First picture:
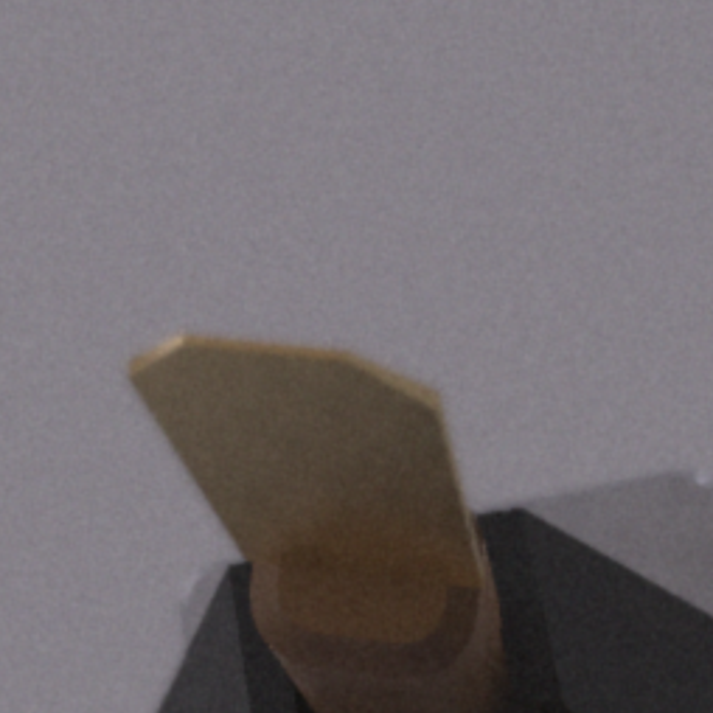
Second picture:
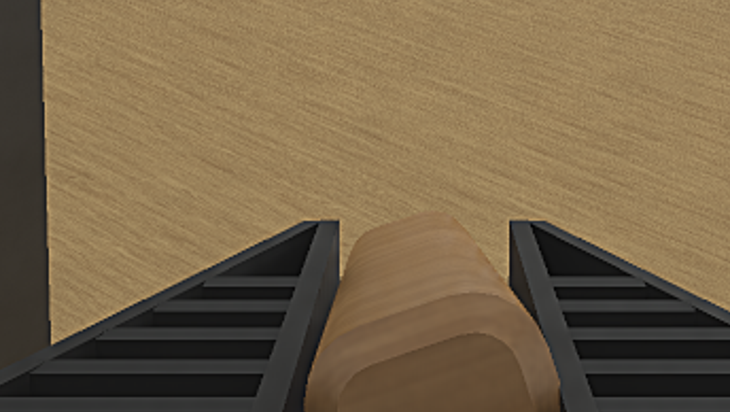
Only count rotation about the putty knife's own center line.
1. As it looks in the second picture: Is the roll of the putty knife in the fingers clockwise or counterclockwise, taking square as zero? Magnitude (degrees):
18° counterclockwise
